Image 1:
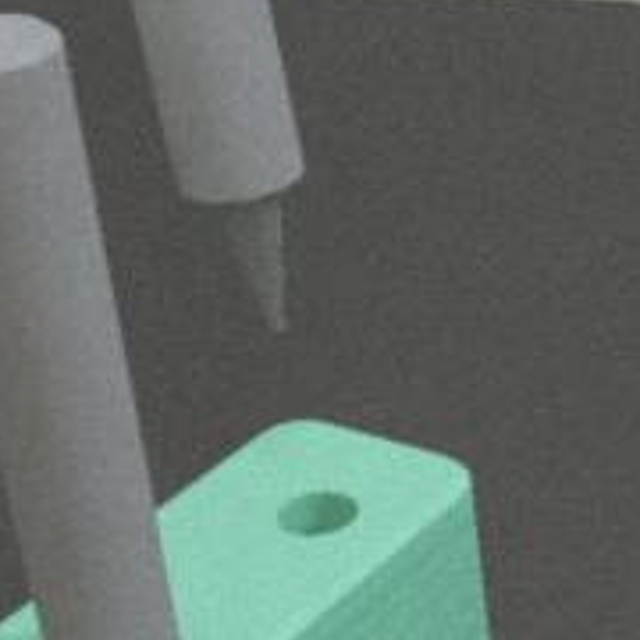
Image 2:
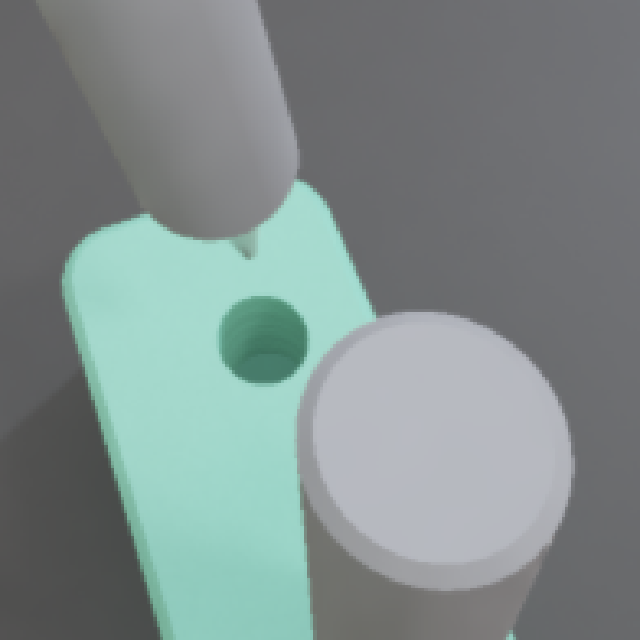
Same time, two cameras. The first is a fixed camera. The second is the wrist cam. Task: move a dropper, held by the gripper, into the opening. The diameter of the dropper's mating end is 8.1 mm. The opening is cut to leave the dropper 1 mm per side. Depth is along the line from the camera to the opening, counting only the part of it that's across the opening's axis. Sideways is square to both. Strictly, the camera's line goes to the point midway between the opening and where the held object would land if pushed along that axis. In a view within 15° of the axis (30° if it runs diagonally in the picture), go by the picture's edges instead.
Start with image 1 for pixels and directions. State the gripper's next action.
Swing the dropper's back end 4° to the right and 5° nearer to the camera, pivoting on its lower end. Shift the dropper 1.4 mm to the right. Then slide it straight in.
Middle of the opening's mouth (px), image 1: (317, 513)
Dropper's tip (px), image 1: (276, 328)
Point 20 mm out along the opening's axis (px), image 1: (296, 378)
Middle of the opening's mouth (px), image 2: (262, 339)
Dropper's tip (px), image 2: (249, 251)
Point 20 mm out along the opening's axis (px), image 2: (253, 268)
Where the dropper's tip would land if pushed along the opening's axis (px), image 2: (262, 353)
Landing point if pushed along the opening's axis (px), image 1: (306, 518)
